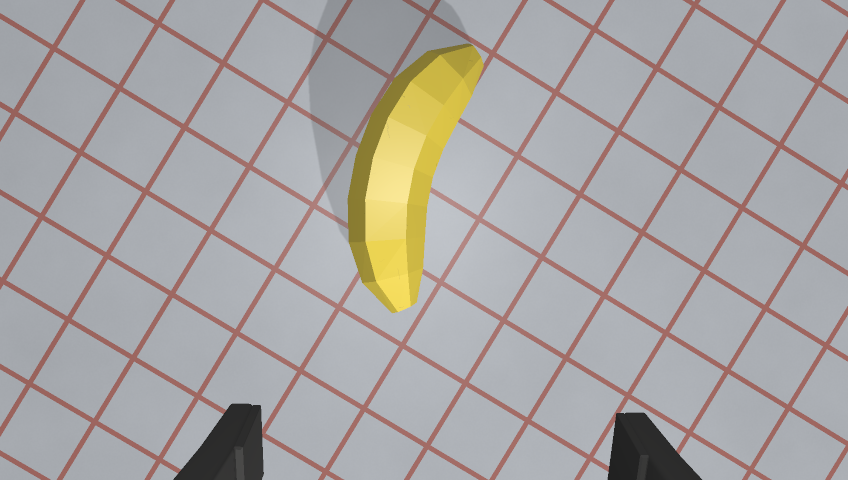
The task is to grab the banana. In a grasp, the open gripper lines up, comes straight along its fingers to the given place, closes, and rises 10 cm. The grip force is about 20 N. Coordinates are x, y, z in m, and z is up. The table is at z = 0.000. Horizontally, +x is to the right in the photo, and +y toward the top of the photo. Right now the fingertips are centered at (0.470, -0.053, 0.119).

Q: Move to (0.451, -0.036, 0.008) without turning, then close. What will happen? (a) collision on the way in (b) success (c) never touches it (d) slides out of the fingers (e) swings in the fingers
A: d

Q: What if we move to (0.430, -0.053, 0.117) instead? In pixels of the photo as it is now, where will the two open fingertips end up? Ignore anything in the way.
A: (119, 438) and (466, 445)

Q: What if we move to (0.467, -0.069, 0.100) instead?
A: (269, 470) and (582, 476)
